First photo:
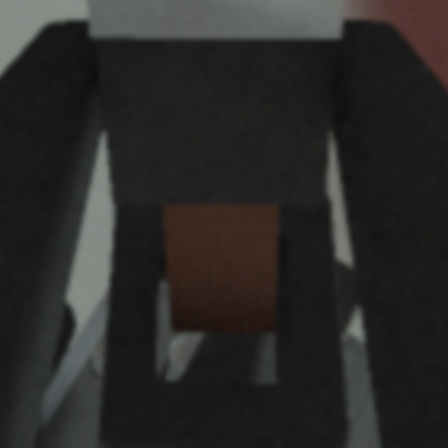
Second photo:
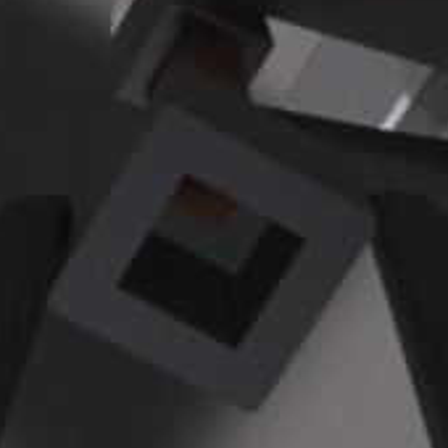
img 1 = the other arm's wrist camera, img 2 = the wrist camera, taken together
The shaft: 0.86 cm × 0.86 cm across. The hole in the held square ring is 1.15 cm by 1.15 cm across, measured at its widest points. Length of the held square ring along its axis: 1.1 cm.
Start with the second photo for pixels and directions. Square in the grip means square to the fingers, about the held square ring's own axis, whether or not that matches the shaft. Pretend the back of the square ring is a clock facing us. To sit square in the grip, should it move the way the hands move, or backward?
It should move backward, 31°.
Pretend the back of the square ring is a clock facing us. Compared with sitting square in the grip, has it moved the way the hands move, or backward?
It has moved the way the hands move, 31°.
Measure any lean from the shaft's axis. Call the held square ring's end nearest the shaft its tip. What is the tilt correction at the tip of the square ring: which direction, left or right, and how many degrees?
Left, 5°
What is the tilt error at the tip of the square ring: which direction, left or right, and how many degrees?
Right, 5°
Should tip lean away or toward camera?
toward
